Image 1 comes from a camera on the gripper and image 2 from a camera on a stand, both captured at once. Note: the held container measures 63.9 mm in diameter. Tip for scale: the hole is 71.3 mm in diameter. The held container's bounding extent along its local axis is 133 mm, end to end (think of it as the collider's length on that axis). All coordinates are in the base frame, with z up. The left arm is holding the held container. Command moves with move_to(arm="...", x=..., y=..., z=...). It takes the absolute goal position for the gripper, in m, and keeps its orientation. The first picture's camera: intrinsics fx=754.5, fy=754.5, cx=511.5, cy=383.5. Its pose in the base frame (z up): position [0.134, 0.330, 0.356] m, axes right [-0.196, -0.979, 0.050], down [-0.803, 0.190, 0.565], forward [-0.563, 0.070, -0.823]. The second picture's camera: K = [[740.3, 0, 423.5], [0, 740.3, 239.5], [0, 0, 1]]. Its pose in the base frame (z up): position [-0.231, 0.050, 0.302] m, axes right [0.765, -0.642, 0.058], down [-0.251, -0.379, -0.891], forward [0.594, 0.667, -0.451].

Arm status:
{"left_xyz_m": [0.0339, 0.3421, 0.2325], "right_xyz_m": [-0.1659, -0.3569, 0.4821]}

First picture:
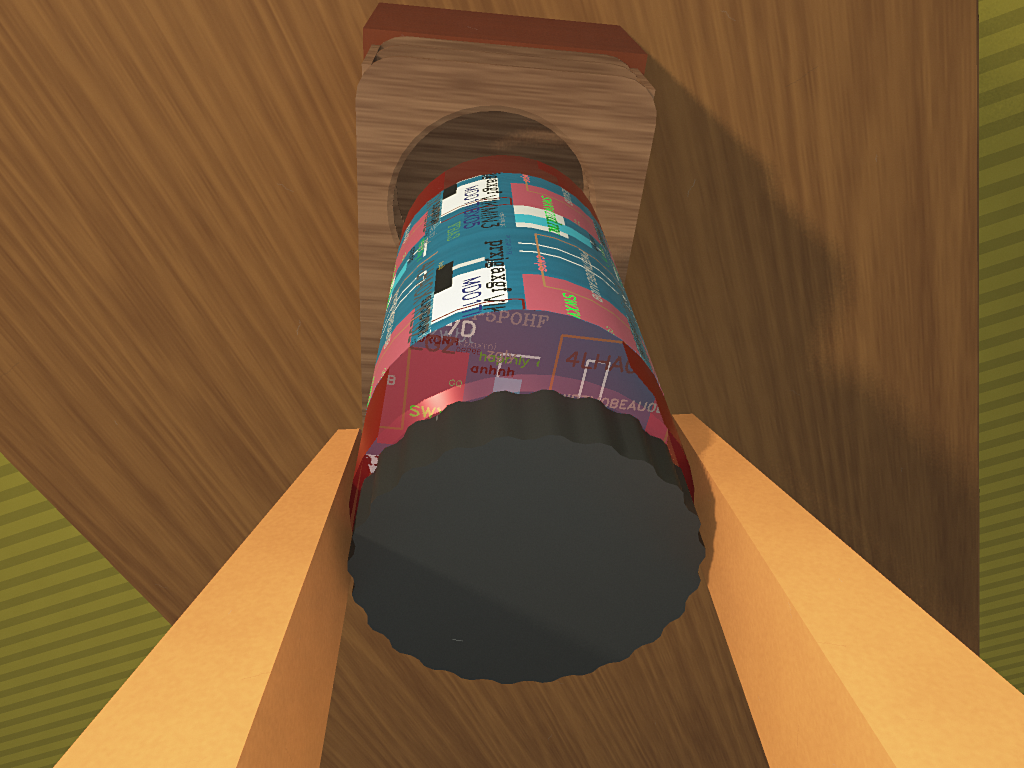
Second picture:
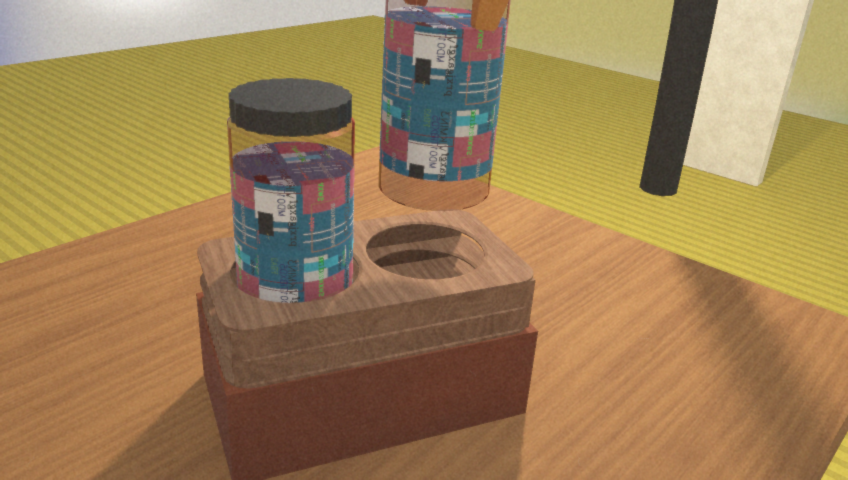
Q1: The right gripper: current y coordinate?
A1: -0.3569 m
